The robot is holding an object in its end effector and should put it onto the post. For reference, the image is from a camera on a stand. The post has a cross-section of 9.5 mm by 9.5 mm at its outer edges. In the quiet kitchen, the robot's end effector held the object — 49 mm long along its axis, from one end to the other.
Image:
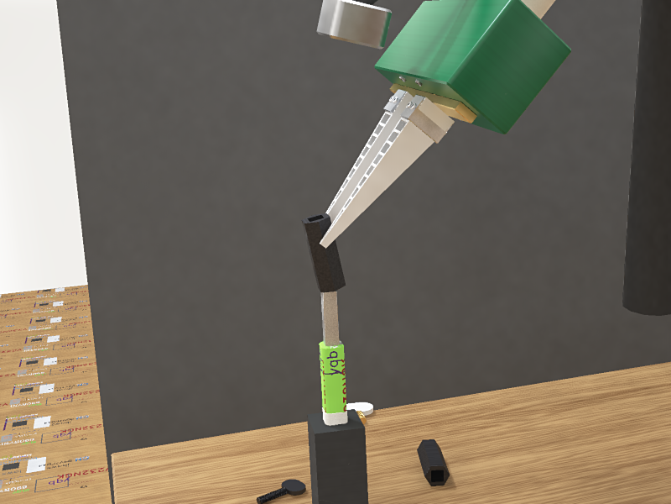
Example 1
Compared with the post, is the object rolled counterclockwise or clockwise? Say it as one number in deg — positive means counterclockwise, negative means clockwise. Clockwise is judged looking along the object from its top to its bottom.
1

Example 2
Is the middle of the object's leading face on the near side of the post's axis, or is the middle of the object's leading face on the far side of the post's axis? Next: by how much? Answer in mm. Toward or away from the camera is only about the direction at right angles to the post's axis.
Can't tell exactly from this view: somewhere between 3.0 mm to the near side and 9.0 mm to the far side. I'd look again from closer, or from another side.

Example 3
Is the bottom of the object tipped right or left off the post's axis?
Right

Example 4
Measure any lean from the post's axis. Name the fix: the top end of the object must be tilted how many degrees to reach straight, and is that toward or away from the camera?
6 degrees away from the camera

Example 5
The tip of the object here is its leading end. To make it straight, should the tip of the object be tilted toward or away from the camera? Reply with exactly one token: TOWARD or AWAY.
TOWARD

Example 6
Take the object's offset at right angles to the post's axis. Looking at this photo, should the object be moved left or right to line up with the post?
It should be moved left.

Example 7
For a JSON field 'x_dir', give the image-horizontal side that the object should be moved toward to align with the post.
left

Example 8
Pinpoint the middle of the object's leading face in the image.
(331, 286)

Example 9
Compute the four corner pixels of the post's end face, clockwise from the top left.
(320, 289), (334, 288), (336, 291), (322, 292)

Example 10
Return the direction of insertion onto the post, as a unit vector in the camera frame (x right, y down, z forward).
[0.05, 0.98, 0.20]

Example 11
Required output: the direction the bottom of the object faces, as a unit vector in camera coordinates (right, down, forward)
[0.22, 0.93, 0.30]

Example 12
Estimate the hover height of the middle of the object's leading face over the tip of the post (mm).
2.1

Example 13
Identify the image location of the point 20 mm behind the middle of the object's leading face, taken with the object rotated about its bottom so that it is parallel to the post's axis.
(330, 257)

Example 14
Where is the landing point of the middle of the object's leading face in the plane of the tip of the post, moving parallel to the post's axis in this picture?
(332, 289)
